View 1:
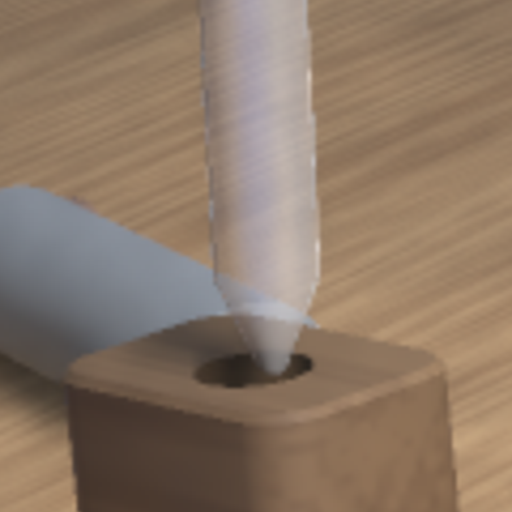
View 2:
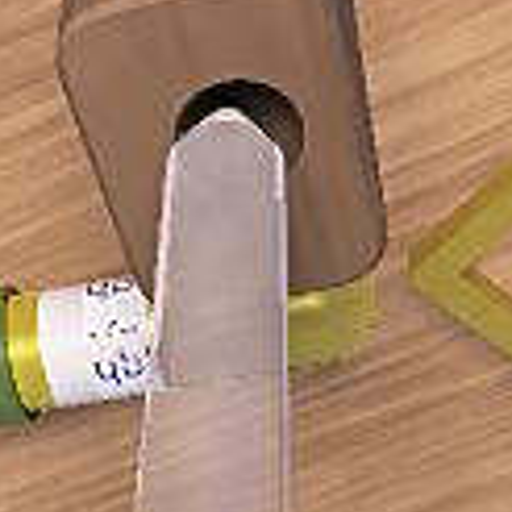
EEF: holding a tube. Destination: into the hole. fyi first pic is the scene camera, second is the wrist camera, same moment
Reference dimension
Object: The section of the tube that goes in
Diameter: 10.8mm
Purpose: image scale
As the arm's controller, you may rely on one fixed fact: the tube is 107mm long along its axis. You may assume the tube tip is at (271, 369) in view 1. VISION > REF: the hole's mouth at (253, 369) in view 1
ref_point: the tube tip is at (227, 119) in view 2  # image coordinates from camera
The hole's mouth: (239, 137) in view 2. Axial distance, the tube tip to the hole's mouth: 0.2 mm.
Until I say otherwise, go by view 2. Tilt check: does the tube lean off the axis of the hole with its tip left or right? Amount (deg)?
Right, 2 deg

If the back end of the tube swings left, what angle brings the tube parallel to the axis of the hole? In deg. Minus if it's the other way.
-2

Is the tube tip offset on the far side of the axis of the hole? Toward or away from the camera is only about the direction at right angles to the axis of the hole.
No

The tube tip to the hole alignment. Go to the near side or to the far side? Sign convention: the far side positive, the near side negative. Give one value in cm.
0.21

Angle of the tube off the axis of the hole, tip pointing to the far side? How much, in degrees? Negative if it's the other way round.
2

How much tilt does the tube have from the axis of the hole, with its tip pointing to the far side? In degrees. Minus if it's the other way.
2

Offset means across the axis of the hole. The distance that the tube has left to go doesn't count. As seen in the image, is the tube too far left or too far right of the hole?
Too far left
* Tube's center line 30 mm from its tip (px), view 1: (256, 81)
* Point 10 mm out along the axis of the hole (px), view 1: (243, 274)
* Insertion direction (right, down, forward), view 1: [0.07, 0.93, 0.36]
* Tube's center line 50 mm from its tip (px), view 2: (214, 461)
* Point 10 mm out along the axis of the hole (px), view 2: (241, 196)
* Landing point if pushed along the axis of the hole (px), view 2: (227, 118)
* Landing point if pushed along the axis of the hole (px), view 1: (272, 371)
